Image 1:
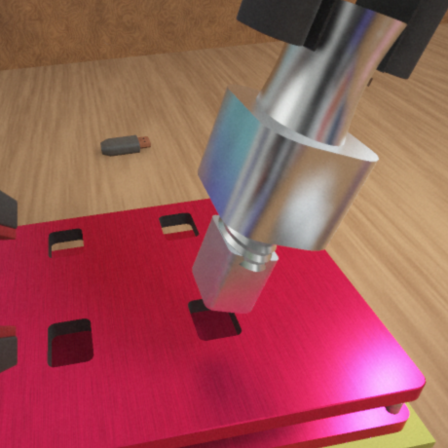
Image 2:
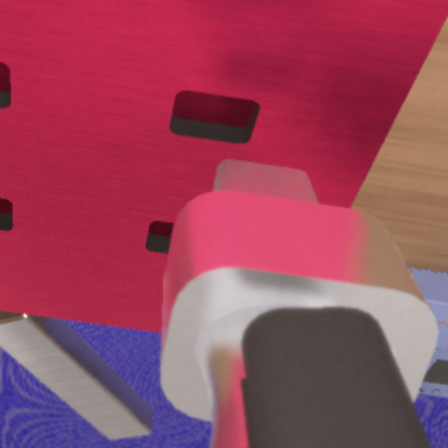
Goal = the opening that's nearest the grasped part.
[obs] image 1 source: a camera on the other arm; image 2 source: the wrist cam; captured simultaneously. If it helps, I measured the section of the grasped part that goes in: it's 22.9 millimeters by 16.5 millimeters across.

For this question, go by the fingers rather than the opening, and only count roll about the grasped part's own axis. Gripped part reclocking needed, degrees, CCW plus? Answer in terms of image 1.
+10°

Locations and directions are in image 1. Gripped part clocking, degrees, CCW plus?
-10°

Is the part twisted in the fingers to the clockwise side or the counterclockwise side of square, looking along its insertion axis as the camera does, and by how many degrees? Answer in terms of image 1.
the clockwise side, 10 degrees

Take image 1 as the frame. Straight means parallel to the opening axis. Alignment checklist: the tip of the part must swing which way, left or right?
right

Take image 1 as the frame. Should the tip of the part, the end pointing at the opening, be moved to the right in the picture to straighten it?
Yes

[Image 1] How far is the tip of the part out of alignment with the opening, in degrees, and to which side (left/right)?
19 degrees, left

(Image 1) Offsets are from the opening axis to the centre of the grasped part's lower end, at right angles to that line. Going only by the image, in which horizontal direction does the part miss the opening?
Rightward

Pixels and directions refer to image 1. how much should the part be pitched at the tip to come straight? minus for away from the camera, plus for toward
-6°

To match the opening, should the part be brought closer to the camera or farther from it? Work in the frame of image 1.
Farther

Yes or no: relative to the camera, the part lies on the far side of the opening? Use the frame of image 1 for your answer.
No
